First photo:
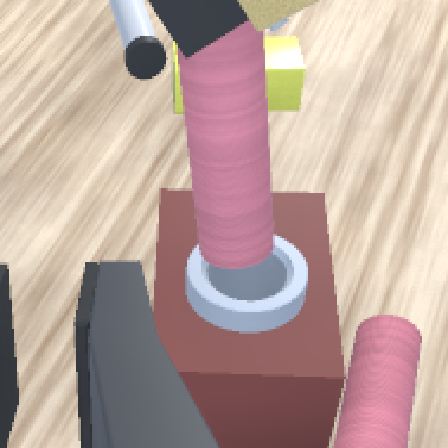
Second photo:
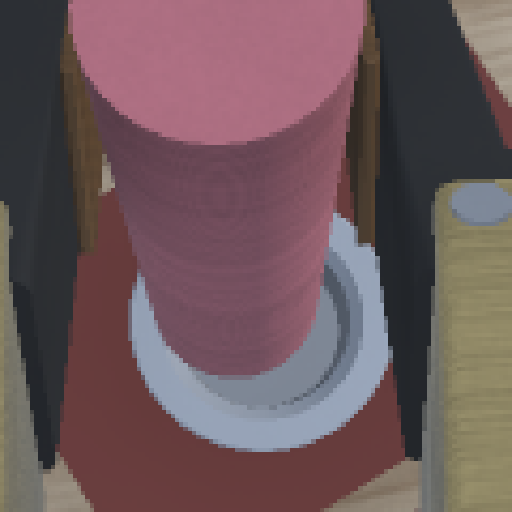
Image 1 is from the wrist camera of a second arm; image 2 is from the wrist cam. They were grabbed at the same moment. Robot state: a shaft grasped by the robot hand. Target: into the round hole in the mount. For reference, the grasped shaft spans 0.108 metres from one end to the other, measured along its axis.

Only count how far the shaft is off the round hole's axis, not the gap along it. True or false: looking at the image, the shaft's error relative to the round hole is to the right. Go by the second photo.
False
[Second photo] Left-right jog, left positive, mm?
-4.2 mm
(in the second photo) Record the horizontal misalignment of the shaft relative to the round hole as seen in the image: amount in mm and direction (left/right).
4.2 mm left
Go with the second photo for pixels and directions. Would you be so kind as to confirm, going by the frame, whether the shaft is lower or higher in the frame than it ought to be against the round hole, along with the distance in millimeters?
Higher, 2.8 mm
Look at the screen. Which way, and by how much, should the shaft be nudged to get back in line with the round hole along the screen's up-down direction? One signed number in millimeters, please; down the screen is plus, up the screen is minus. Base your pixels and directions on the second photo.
+2.8 mm
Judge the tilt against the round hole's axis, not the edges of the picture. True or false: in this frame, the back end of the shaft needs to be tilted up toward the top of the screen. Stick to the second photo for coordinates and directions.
False
